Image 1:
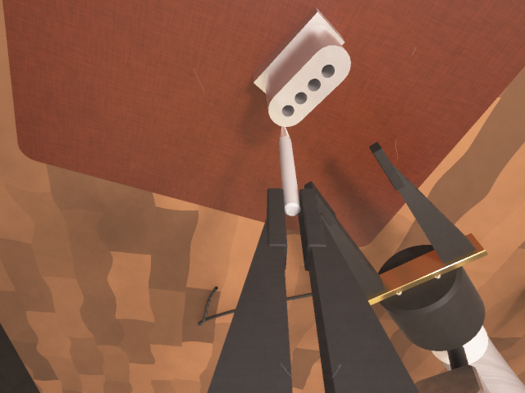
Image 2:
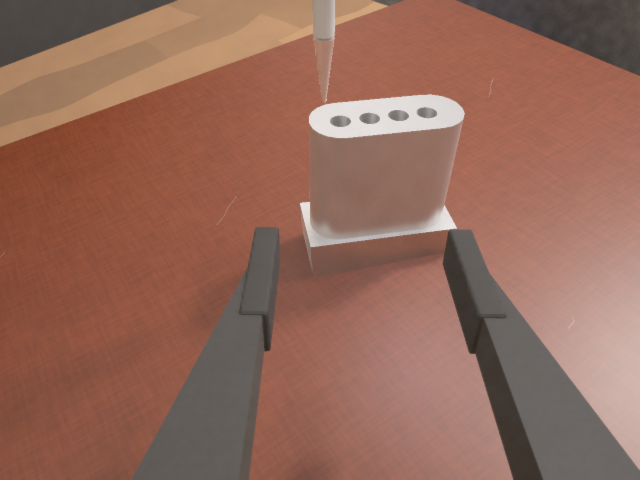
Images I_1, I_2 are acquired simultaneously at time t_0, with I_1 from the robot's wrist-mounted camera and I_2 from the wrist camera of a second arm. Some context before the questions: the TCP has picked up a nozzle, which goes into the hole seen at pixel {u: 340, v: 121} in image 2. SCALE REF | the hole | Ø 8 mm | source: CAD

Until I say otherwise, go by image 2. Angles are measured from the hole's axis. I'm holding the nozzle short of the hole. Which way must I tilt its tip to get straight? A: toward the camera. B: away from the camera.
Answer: B

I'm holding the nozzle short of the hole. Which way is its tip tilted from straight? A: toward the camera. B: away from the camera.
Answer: A

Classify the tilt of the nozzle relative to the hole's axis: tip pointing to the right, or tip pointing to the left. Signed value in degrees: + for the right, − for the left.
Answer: 1

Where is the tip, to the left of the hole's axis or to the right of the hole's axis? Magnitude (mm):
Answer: Left, 6.1 mm

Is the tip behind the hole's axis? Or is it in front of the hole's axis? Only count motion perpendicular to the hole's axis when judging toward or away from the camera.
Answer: In front

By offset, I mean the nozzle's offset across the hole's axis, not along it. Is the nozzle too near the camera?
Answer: Yes
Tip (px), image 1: [283, 125]
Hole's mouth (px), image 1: [288, 110]
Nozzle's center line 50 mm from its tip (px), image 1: [287, 165]
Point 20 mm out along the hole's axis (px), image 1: [291, 125]
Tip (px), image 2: [324, 101]
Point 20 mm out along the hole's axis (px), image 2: [342, 71]
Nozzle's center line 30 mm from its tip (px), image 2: [323, 15]
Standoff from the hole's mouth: 9.3 mm
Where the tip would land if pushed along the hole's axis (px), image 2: [323, 124]
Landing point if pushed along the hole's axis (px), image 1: [282, 118]

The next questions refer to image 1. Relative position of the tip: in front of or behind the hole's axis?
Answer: Behind

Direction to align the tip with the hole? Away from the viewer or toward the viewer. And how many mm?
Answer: Toward, 4.3 mm
